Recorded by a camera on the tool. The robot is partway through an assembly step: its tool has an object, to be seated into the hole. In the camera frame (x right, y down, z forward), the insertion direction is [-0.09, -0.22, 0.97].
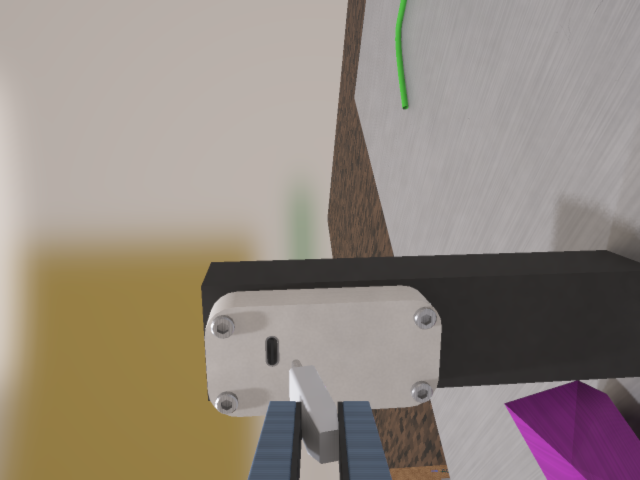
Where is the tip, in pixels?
(295, 372)
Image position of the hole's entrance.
(272, 351)
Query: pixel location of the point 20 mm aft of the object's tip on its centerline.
(314, 414)
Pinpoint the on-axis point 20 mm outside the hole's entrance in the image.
(272, 387)
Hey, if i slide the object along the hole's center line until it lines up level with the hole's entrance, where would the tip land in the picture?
(293, 353)
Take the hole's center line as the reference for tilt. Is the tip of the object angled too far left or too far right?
Too far left
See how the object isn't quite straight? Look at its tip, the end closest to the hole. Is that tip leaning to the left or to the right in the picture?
Left
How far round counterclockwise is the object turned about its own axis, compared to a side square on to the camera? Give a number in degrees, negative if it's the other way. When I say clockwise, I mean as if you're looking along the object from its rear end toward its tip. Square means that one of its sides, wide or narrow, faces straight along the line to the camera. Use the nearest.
-21
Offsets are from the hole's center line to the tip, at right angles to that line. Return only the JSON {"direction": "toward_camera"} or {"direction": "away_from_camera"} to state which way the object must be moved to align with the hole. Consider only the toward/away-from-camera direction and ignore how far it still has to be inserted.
{"direction": "toward_camera"}
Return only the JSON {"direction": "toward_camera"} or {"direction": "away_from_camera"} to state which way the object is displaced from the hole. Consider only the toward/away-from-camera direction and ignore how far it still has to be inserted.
{"direction": "away_from_camera"}
